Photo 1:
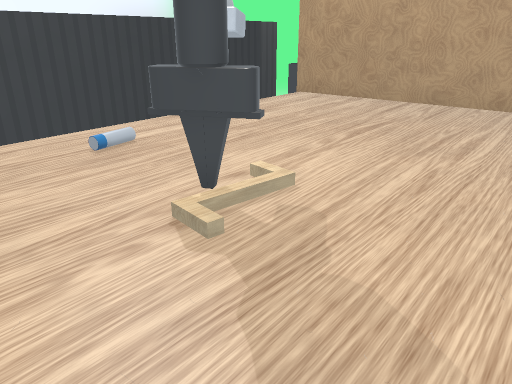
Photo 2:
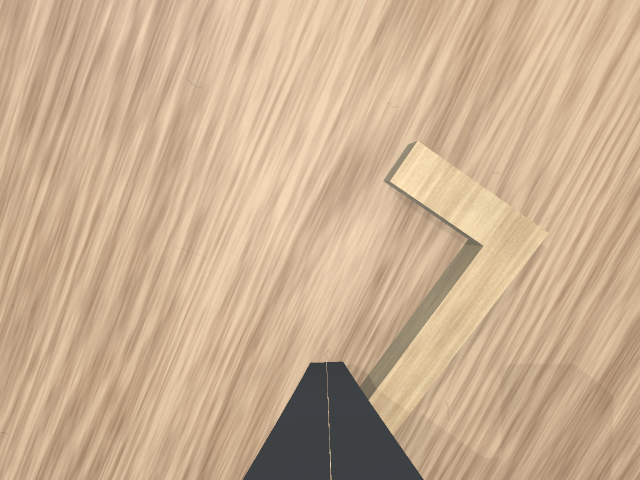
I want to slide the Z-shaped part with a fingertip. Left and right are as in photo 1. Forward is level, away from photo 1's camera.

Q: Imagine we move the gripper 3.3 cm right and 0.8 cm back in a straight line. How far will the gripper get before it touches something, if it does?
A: About 1.2 cm
